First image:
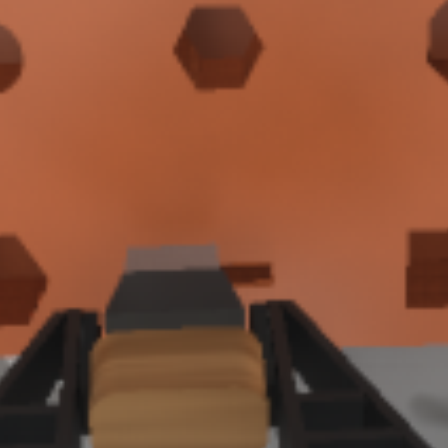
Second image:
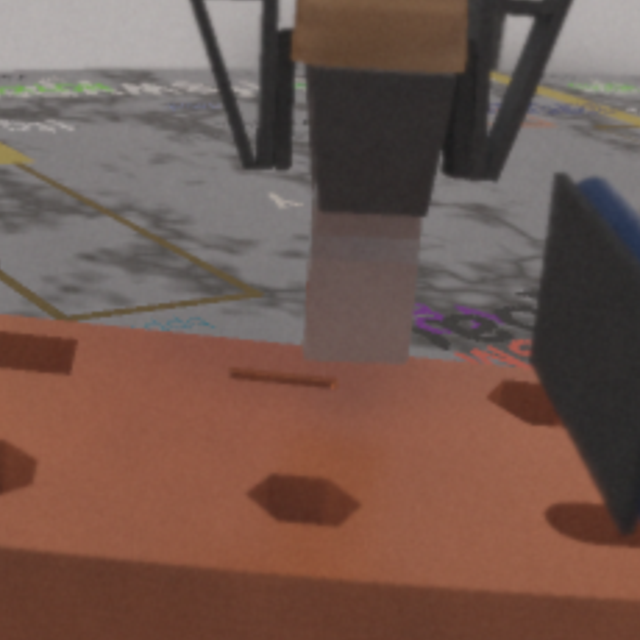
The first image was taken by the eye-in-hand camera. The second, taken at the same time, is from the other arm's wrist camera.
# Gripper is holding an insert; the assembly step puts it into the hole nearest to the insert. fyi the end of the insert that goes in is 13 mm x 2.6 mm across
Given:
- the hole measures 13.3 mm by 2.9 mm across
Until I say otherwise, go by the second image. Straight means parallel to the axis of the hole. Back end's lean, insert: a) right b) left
b
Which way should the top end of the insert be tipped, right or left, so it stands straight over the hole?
It should be tipped right.
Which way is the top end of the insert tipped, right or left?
It's tipped left.
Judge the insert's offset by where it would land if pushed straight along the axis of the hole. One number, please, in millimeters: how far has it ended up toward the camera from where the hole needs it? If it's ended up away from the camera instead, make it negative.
+4.8 mm
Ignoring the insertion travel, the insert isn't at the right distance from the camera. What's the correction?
Move it farther from the camera.
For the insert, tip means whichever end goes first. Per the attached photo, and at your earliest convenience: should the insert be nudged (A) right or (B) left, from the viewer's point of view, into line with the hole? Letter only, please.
B
